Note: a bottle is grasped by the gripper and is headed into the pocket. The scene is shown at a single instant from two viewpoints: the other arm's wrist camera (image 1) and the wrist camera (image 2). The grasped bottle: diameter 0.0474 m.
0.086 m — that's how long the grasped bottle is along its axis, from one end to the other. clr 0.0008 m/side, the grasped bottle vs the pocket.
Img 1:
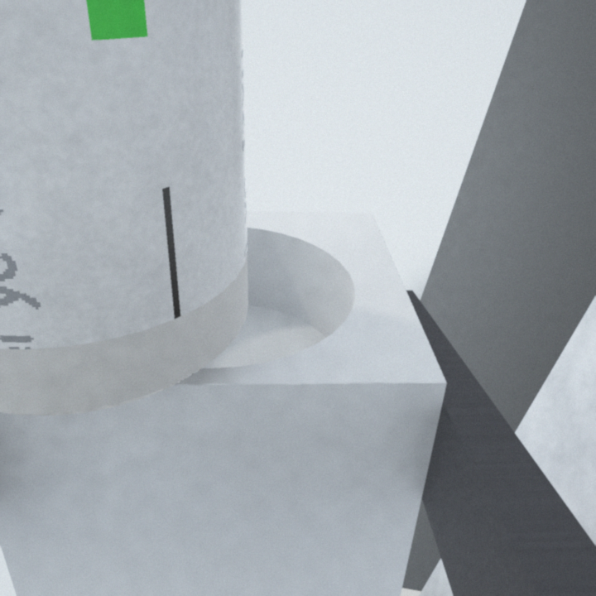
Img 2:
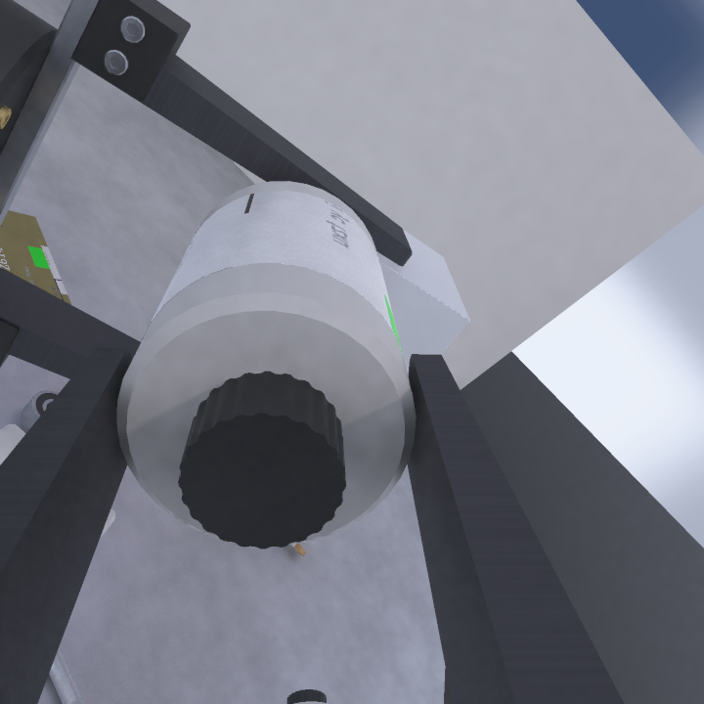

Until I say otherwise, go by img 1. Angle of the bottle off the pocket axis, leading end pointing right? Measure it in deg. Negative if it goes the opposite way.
1.1
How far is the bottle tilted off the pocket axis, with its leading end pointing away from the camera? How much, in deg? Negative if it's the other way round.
-0.8
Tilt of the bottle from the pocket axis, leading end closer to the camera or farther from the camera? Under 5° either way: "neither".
neither
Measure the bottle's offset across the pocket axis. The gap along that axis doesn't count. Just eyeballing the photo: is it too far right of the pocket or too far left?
It's too far left.
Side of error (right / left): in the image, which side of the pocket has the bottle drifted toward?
Left
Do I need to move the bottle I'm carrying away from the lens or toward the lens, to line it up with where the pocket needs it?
I need to move it away from the lens.
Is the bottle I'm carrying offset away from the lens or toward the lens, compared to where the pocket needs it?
It's offset toward the lens.
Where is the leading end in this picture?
(90, 318)
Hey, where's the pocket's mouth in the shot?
(216, 283)
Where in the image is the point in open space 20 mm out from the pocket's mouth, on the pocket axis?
(213, 173)
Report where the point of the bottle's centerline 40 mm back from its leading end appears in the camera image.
(39, 30)
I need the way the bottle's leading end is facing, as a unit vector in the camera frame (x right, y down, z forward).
[-0.02, 0.86, 0.50]
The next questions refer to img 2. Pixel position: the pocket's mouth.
(296, 353)
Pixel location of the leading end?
(284, 274)
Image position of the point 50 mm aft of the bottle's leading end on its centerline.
(274, 366)
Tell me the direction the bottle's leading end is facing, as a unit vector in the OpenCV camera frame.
[-0.05, -0.44, 0.89]
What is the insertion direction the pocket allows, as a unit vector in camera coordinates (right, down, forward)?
[-0.03, -0.45, 0.89]
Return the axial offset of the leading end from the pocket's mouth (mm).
2.3 mm
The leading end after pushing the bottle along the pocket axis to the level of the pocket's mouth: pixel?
(285, 270)
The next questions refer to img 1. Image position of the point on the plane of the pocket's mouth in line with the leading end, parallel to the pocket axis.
(92, 331)
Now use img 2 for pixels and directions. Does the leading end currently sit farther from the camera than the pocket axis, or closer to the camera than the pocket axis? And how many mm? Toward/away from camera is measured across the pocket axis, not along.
closer, 22.9 mm
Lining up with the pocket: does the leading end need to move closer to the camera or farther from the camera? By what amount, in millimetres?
farther, 22.9 mm
